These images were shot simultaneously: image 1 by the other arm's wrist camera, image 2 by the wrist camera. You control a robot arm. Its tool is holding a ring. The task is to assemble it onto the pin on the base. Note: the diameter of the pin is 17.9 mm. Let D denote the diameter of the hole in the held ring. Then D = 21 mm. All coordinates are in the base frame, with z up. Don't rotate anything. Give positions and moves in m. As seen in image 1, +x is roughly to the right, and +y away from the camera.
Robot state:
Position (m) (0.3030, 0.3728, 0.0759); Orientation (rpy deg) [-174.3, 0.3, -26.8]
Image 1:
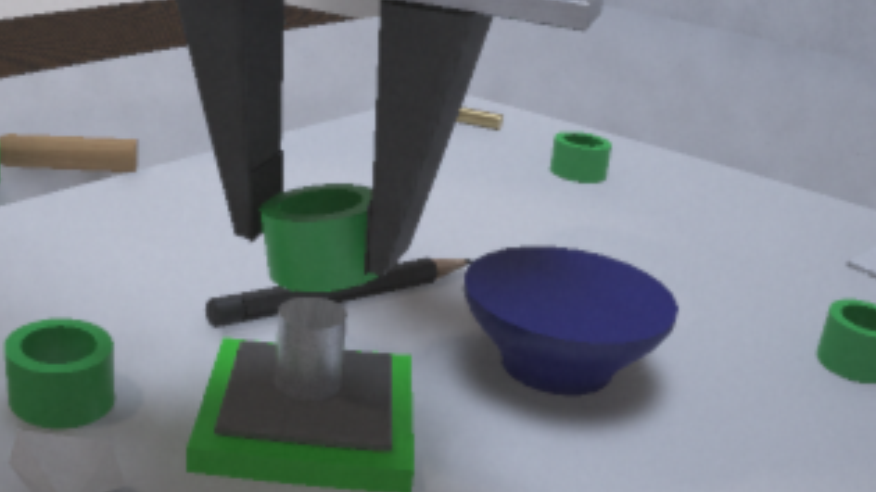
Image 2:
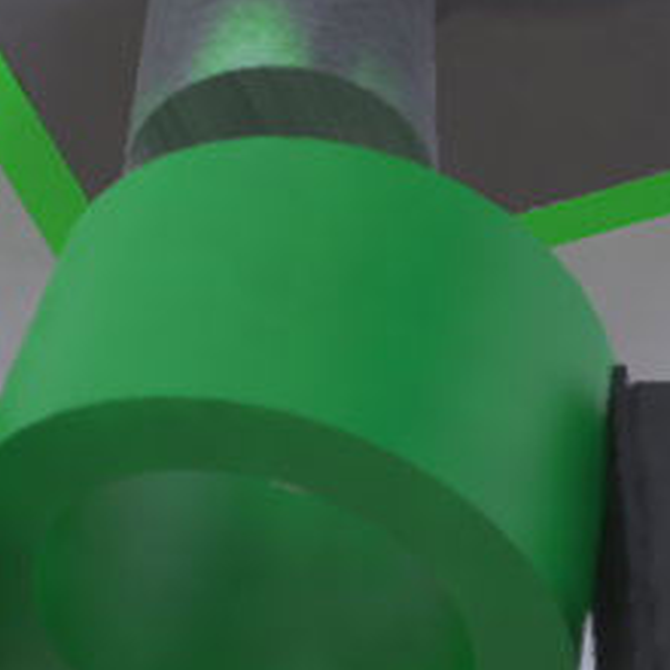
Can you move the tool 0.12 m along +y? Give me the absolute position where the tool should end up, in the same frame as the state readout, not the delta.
(0.3030, 0.4928, 0.0759)

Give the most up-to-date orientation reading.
[-174.3, 0.3, -26.8]
